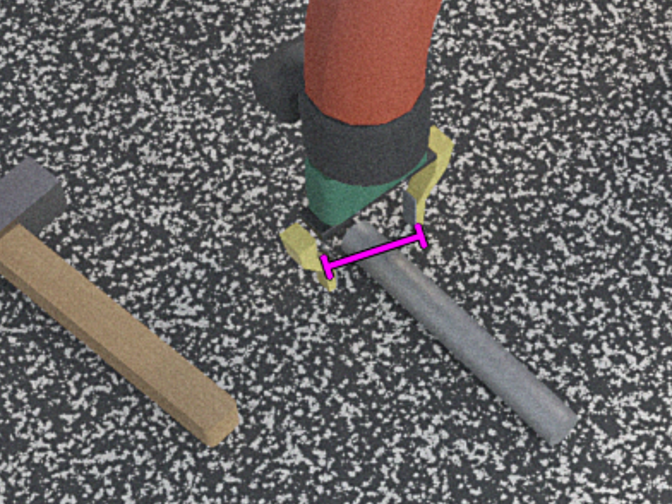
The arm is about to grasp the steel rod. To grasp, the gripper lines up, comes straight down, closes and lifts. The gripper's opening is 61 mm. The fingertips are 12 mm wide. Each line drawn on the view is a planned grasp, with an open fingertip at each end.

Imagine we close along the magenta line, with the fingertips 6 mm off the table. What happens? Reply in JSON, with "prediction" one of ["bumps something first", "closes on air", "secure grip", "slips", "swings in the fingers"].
{"prediction": "swings in the fingers"}
